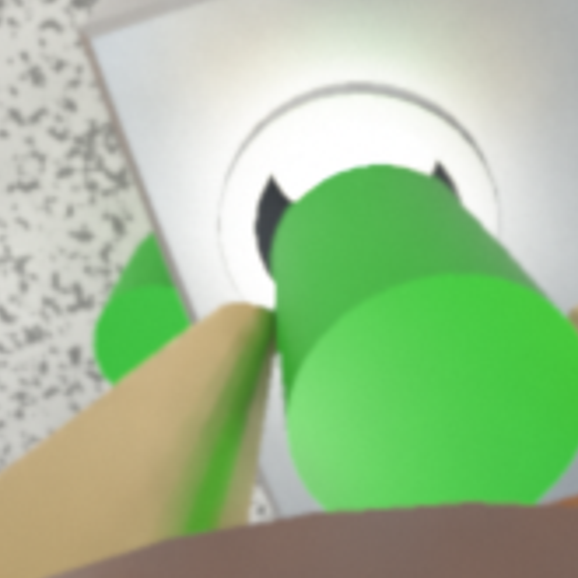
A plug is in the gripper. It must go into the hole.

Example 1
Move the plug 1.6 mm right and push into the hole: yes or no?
No. That move goes the wrong way. Swing the plug's rear end 7° left, pivoting on its leading end. Move the plug 1.6 mm left. Then slide it straight in.
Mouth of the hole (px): [359, 229]
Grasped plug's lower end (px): [374, 258]
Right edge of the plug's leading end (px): [474, 243]
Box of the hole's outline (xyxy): [252, 127, 465, 324]
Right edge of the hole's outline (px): [466, 219]
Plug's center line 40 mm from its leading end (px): [441, 410]
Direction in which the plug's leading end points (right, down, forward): [-0.19, -0.23, 0.96]
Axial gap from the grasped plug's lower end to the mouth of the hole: 10.6 mm
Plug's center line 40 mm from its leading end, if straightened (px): [391, 415]
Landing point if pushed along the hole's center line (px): [371, 229]
